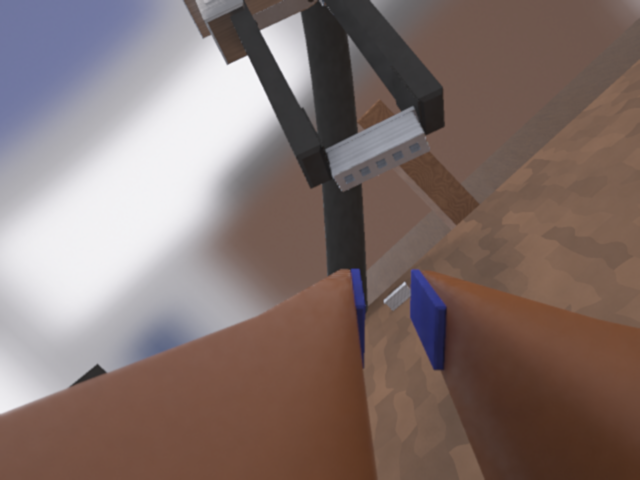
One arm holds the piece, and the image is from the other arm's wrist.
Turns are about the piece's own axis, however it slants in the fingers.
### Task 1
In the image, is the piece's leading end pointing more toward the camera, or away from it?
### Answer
Toward
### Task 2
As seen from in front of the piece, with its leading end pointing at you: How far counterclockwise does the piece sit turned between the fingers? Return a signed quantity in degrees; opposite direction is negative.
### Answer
8
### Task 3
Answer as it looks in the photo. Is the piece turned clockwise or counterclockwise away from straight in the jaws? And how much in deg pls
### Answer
Counterclockwise, 8°
